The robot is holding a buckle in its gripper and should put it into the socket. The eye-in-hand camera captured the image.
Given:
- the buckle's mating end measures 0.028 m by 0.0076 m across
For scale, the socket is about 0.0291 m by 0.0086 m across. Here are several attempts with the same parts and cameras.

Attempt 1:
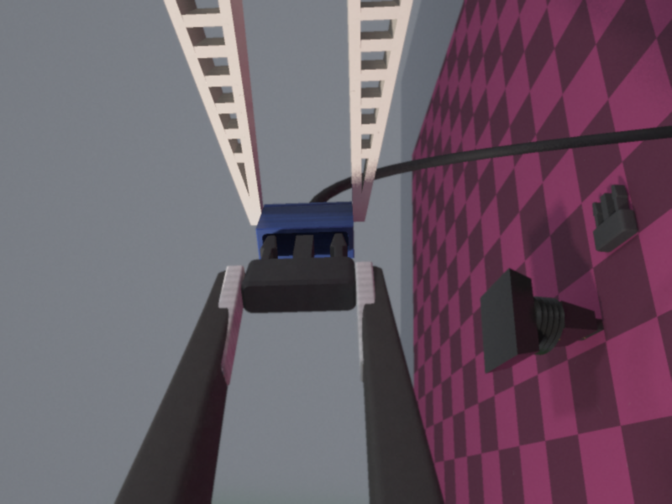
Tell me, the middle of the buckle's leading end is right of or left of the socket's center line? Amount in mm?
0.0 mm

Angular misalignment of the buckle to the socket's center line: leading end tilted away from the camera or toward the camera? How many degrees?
0°

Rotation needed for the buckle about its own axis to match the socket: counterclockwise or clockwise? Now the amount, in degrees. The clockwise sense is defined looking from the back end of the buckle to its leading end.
0°

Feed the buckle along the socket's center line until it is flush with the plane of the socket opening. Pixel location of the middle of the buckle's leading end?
[305, 244]

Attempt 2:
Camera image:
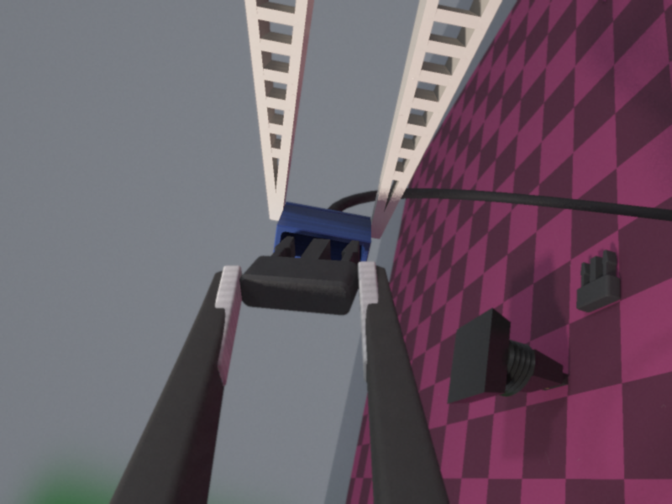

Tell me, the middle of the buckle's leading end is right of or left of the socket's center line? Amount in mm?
right, 0.4 mm

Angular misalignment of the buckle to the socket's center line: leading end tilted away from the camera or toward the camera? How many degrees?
away, 1°

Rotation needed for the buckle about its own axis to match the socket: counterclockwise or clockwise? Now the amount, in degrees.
clockwise, 12°

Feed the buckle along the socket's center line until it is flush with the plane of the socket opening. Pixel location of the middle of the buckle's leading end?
[323, 244]

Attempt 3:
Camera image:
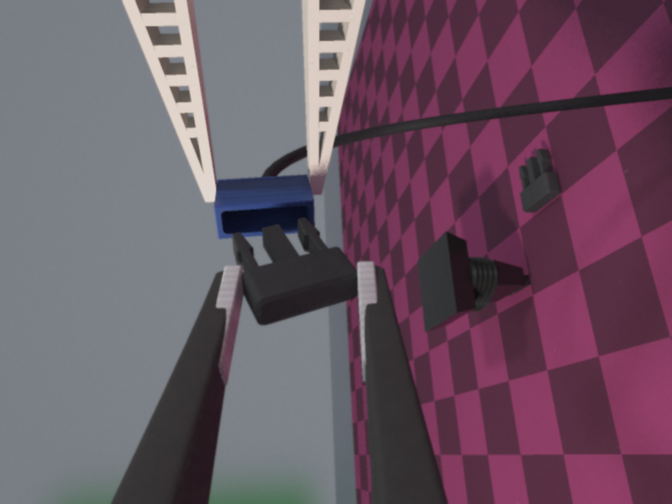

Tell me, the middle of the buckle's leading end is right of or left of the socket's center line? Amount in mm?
right, 1.0 mm

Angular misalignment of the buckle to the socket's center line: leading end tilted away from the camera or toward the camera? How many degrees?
toward, 9°

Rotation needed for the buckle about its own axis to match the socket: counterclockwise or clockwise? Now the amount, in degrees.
counterclockwise, 1°

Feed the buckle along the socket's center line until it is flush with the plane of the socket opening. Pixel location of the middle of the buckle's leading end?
[269, 226]

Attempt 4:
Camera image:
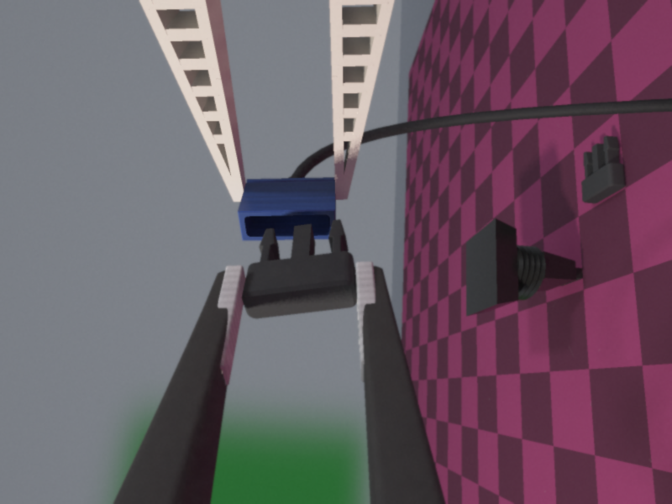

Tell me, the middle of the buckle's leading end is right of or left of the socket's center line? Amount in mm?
right, 6.1 mm

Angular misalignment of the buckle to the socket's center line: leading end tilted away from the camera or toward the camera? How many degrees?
0°

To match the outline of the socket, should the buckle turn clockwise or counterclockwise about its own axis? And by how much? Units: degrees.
clockwise, 8°

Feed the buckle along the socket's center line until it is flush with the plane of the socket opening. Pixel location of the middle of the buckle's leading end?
[305, 225]

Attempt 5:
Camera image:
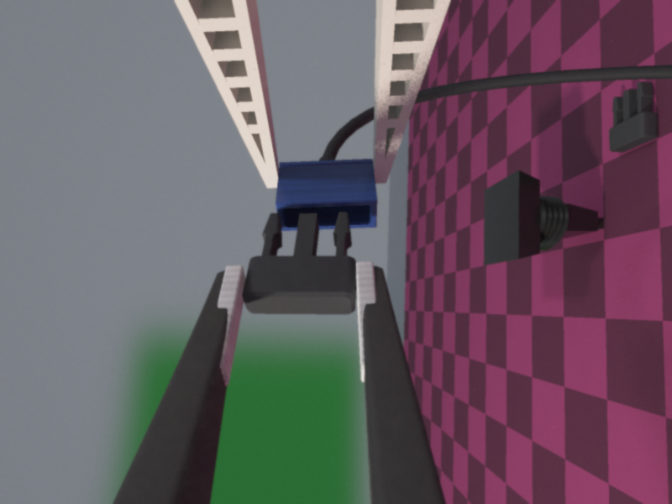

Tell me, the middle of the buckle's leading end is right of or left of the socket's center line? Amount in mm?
left, 5.7 mm

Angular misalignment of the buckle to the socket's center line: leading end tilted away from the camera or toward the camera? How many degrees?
toward, 4°

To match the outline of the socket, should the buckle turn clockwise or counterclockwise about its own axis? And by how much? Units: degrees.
clockwise, 3°

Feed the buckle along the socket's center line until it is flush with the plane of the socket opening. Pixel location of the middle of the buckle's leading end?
[309, 217]

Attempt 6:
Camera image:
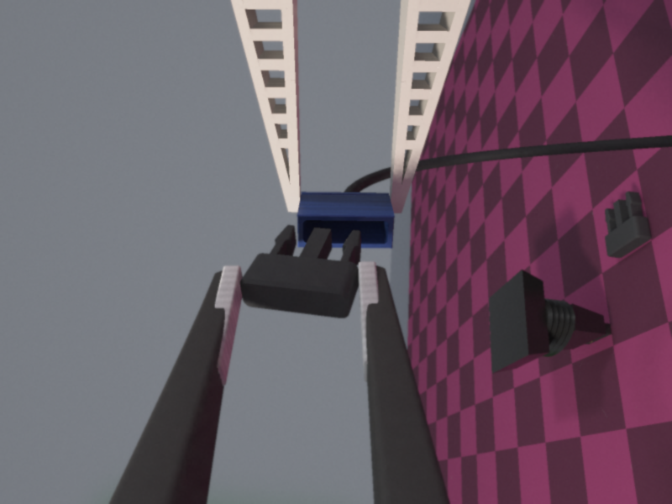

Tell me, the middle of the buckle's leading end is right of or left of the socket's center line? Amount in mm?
left, 7.3 mm

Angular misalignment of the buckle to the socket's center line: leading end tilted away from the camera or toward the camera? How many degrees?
toward, 8°

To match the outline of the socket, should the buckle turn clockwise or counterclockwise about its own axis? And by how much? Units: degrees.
clockwise, 3°

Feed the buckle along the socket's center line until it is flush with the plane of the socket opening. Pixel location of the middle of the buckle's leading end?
[324, 232]

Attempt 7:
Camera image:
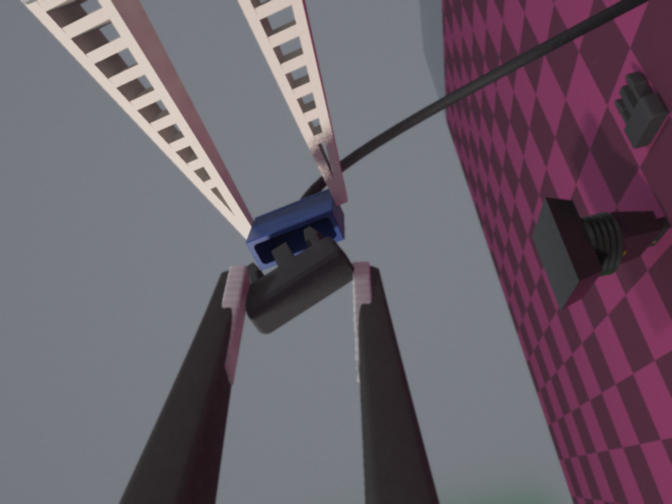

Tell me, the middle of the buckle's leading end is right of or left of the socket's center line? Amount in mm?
left, 2.8 mm

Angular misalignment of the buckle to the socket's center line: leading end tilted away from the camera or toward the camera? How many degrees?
away, 11°

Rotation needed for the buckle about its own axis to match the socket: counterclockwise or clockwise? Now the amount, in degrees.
clockwise, 6°

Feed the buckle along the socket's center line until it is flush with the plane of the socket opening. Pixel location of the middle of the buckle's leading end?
[286, 244]

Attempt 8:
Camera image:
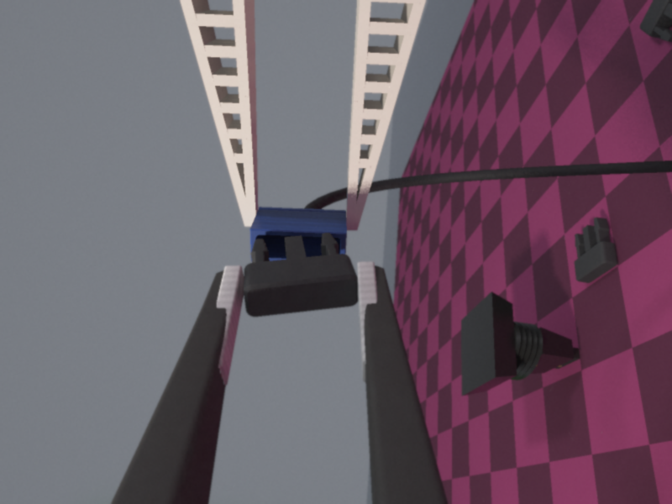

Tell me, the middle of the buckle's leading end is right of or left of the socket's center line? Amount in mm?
left, 1.6 mm

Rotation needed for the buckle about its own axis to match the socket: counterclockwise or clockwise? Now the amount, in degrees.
clockwise, 4°

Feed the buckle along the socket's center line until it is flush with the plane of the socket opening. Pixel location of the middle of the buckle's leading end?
[294, 243]
